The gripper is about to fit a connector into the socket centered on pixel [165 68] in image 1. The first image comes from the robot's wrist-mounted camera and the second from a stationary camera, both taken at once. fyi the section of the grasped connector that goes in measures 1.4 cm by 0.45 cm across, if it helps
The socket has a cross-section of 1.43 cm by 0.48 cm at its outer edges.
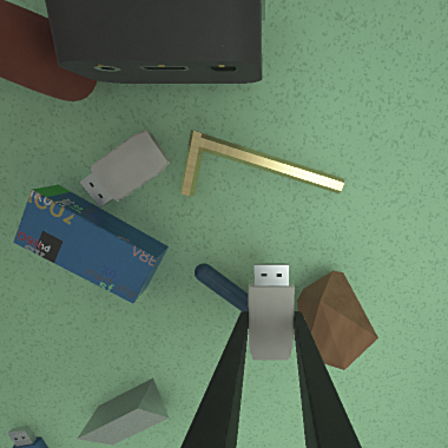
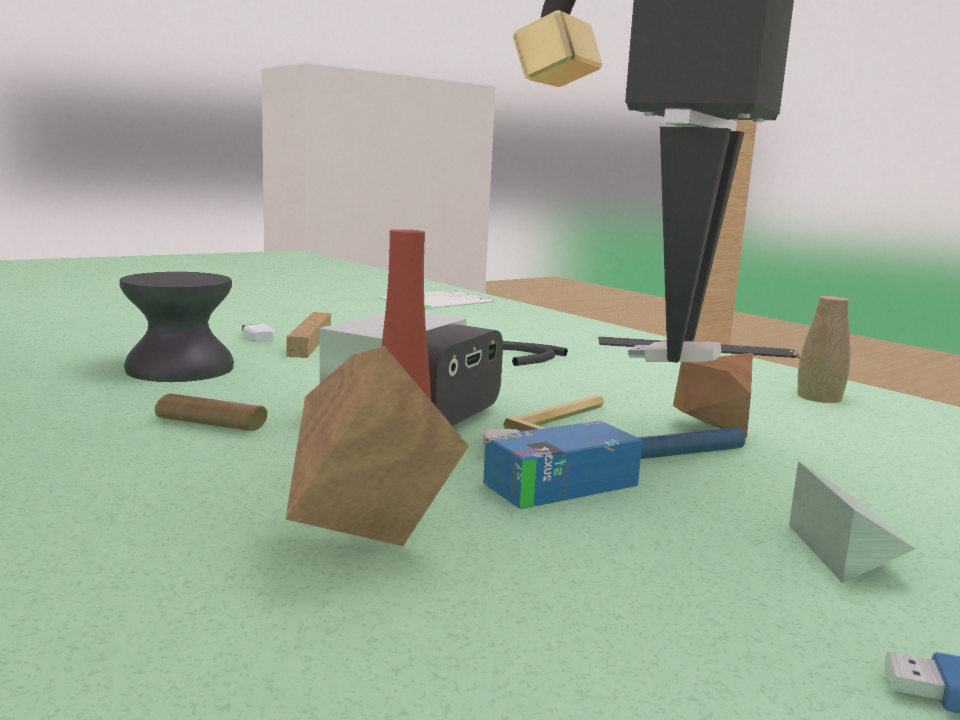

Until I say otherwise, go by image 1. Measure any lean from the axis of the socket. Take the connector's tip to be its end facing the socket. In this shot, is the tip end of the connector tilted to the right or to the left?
It's tilted to the right.

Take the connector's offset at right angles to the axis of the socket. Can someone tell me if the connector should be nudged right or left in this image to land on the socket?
It should be nudged left.

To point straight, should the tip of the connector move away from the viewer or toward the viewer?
toward

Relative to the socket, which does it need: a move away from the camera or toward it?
away
